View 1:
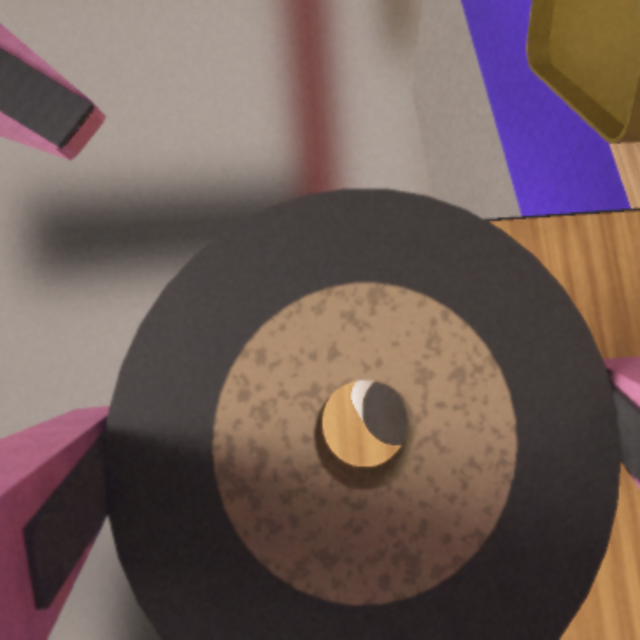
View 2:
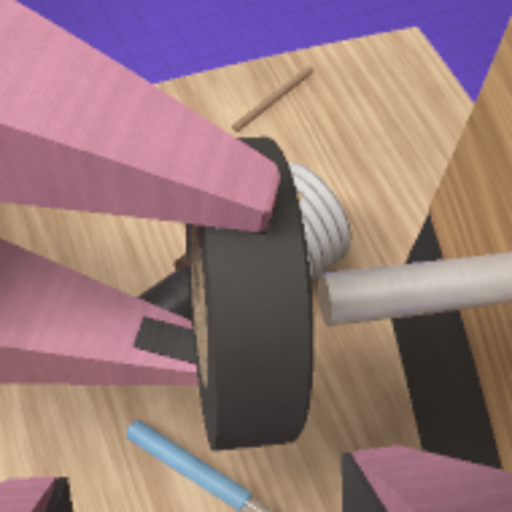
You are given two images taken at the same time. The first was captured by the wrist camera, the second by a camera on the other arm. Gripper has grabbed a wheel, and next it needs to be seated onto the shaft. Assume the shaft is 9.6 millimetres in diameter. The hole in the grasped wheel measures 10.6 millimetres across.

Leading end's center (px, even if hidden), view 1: (365, 421)
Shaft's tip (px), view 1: (396, 408)
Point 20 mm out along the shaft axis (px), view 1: (414, 418)
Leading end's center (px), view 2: (278, 290)
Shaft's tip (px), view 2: (324, 300)
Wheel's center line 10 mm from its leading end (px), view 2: (220, 294)
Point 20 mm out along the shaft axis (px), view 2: (213, 312)
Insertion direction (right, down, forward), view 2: [0.99, -0.11, 0.08]
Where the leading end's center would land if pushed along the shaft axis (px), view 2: (327, 284)
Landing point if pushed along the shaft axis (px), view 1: (362, 416)

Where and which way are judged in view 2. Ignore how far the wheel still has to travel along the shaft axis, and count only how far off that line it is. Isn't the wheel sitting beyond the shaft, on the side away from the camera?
No

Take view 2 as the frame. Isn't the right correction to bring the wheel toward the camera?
No

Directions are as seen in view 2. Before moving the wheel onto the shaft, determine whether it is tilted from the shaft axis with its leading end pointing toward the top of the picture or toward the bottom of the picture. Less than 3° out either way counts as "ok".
ok

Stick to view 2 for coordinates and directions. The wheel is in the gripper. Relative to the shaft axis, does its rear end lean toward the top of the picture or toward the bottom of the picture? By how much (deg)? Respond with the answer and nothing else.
2° up

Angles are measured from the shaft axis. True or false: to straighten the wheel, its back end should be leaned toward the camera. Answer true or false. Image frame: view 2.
false

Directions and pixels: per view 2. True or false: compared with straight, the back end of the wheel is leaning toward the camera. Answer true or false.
true

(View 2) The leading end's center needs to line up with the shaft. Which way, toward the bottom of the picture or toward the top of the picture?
Down
